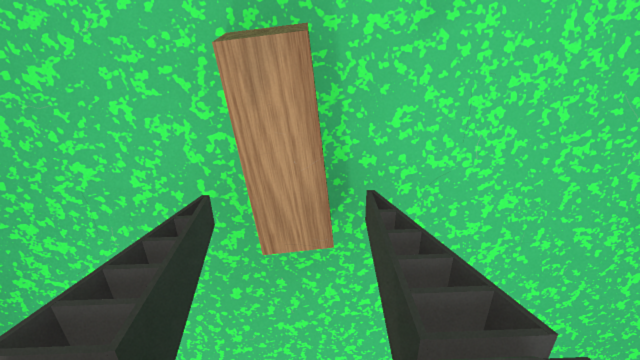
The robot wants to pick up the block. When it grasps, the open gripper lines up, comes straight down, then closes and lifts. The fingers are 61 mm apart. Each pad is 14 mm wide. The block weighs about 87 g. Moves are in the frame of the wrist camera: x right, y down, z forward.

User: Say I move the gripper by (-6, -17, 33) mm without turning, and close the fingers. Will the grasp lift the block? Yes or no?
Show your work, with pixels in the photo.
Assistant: Open fingertips: (219, 170) and (345, 166)
Their height above the table: 36 mm
Way in: clear.
Between the pads: nothing. They close 6 mm short of it.
Answer: No

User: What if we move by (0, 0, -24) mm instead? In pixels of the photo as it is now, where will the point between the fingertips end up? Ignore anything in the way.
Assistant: (283, 213)

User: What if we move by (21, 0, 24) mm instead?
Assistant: (338, 203)

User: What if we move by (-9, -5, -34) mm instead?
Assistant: (249, 197)

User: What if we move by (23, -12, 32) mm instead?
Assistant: (343, 178)
